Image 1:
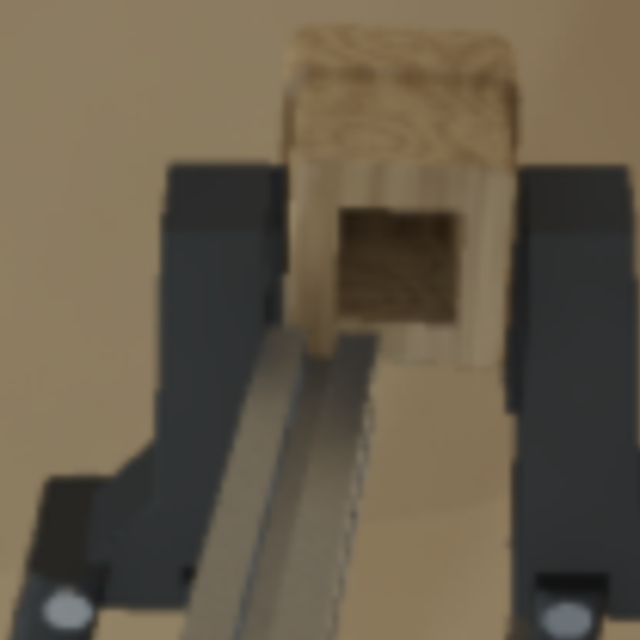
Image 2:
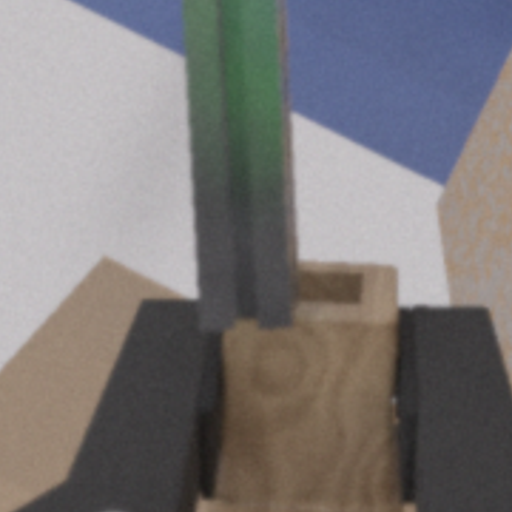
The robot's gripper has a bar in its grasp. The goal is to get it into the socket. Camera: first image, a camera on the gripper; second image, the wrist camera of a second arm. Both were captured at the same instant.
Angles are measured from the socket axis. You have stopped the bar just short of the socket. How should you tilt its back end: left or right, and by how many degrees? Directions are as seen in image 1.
Right, 5°

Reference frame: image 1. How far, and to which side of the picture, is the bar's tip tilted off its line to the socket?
5° to the right

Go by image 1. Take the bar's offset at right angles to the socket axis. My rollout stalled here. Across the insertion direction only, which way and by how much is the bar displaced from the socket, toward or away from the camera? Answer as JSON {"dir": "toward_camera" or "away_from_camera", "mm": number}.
{"dir": "away_from_camera", "mm": 10.9}

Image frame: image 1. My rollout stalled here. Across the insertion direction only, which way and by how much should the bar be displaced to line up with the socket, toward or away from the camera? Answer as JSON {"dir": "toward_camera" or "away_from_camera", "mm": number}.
{"dir": "toward_camera", "mm": 10.9}

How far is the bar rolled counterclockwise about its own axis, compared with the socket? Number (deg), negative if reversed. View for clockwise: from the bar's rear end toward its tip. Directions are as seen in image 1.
0

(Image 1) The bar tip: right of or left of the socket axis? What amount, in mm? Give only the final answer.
6.7 mm left

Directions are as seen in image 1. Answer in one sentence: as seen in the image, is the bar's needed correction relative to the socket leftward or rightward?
Its needed correction is rightward.

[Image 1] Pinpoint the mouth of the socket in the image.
(399, 266)

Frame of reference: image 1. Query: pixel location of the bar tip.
(321, 379)

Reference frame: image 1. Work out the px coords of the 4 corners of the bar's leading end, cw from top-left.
(267, 324), (380, 333), (374, 434), (264, 424)

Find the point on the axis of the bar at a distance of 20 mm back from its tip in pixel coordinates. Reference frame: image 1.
(297, 483)

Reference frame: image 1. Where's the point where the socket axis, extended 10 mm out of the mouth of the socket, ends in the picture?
(400, 313)

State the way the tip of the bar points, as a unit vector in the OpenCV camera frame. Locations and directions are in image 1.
[0.14, -0.35, 0.93]

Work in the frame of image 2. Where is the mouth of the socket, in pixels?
(316, 286)

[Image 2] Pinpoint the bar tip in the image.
(251, 312)

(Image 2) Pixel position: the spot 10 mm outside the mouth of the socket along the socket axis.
(318, 203)

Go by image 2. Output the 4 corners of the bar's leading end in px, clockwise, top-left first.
(213, 298), (300, 295), (292, 328), (199, 331)

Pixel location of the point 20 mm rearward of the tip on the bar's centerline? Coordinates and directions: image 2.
(242, 133)

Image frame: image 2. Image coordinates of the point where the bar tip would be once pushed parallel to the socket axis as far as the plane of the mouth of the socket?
(251, 317)

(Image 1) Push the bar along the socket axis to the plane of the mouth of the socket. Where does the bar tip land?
(321, 376)

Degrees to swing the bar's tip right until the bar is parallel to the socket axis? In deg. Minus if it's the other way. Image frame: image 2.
-5

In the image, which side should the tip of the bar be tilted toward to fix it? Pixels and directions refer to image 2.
Left

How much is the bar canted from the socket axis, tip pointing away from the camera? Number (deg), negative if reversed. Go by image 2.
0
